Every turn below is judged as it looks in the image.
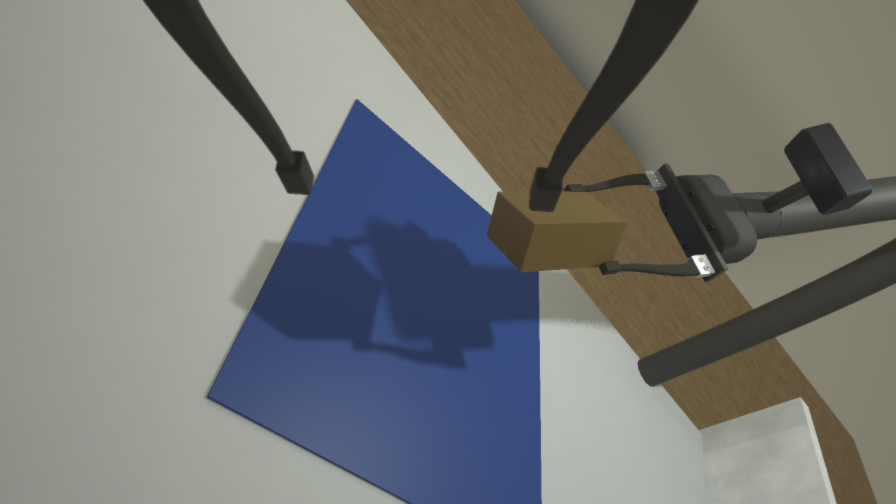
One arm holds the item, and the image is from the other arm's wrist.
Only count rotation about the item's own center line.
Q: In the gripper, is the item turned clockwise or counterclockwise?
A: counterclockwise
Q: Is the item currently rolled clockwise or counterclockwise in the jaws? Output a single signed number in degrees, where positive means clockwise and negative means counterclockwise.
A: -29.7
